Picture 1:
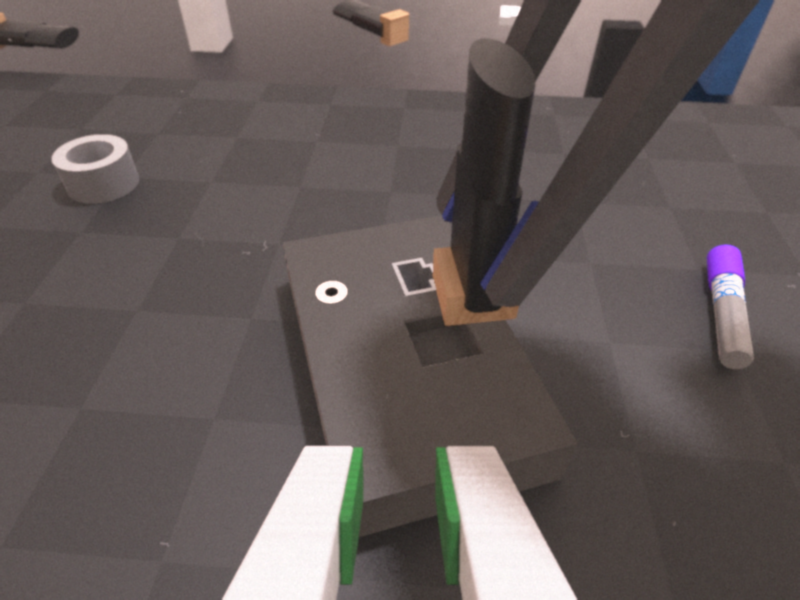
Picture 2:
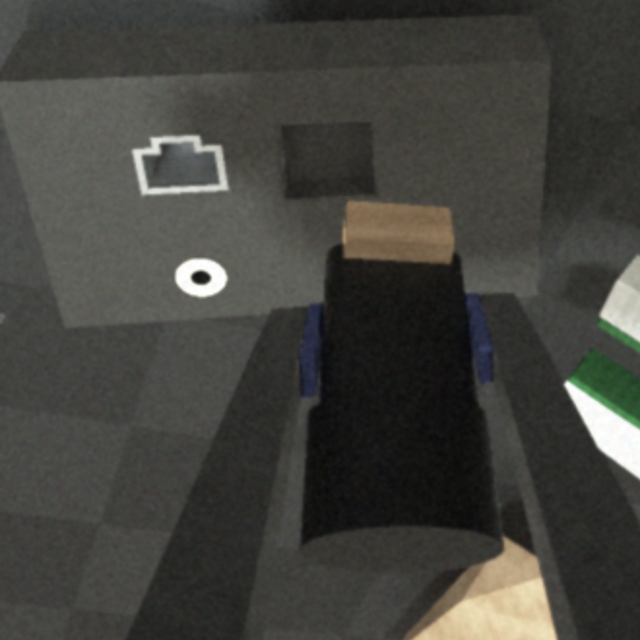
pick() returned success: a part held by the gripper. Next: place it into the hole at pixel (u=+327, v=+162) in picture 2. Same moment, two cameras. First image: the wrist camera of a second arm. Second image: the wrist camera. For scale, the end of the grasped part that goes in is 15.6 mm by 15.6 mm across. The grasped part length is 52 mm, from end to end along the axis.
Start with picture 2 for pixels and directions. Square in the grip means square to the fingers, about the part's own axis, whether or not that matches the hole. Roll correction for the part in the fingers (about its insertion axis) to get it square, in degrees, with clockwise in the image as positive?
-9°

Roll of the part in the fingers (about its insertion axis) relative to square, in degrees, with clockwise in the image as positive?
9°

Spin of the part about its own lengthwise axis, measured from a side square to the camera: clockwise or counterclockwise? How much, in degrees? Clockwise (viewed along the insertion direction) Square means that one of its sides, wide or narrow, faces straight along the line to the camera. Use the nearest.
clockwise, 9°

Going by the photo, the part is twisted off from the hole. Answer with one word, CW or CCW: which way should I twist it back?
CCW

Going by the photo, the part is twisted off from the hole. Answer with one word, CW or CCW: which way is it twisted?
CW

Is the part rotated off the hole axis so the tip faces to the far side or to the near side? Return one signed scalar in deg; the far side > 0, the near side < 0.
-1

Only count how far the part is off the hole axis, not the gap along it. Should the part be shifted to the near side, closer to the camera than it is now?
No

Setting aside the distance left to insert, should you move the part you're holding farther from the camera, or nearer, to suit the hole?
Farther

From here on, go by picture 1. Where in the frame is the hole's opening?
(441, 336)

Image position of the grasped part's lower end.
(472, 298)

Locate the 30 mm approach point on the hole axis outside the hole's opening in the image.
(450, 250)

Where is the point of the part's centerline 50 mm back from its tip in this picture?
(499, 75)

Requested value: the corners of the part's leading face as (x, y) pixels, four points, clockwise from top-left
(434, 279), (496, 273), (513, 319), (446, 325)

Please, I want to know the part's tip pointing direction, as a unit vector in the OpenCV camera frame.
[0.01, 0.70, 0.71]

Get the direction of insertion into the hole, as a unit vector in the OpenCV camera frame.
[-0.01, 0.70, 0.71]

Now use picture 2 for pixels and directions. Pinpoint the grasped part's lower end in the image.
(392, 241)

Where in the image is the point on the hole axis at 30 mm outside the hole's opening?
(322, 280)

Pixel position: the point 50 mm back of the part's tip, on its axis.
(403, 536)

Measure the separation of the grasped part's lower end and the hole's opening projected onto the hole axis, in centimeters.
2.42 cm

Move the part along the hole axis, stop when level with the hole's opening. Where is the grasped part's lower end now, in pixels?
(388, 151)

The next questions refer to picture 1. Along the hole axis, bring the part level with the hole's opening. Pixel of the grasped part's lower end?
(462, 365)

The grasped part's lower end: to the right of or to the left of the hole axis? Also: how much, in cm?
right, 0.63 cm

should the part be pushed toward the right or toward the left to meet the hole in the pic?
toward the left
